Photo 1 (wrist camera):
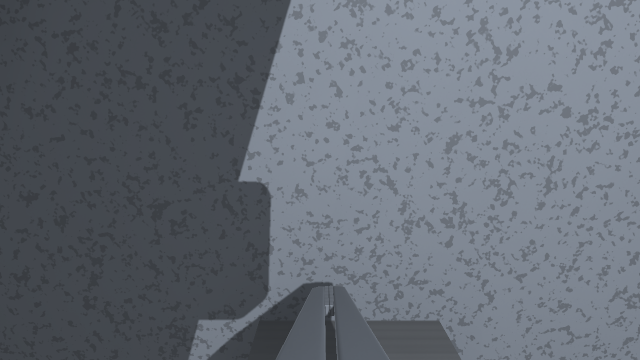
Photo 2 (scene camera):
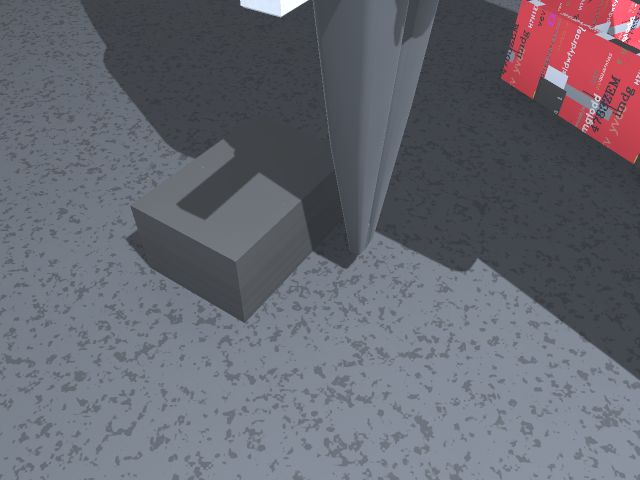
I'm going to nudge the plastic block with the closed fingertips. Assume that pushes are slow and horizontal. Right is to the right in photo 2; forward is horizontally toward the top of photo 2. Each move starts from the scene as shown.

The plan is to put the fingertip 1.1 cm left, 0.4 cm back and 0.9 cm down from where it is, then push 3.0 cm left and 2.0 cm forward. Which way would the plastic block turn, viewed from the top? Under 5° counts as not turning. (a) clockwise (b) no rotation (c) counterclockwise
b

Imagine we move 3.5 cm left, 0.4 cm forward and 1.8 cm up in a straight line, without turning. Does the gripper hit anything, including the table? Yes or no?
Yes

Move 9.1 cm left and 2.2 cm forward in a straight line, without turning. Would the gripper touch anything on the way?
Yes.

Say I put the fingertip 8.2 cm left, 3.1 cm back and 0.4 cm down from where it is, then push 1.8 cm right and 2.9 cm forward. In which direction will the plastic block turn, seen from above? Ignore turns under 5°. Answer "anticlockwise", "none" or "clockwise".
none

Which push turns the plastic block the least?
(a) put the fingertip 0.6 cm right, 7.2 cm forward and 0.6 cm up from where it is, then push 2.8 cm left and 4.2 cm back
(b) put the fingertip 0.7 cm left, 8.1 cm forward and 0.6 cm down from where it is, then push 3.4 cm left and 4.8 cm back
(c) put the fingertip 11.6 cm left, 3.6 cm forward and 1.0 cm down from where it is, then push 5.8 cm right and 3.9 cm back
(b)

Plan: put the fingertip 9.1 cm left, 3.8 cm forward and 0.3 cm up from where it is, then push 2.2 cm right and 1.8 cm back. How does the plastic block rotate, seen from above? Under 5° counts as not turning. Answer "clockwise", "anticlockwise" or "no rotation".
anticlockwise

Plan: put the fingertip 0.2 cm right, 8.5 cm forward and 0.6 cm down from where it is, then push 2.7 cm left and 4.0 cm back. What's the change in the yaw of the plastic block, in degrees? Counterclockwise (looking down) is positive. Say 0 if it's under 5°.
0

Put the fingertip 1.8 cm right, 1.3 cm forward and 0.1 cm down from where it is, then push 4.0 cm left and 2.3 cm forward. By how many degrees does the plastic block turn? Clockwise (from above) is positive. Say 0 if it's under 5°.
-13

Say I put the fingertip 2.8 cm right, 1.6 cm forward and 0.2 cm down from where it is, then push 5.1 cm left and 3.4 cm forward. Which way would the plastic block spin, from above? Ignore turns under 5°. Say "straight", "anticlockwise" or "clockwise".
anticlockwise

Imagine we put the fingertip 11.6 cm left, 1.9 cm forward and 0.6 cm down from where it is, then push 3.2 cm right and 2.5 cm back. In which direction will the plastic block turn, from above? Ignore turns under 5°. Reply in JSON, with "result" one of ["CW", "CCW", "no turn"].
{"result": "CCW"}
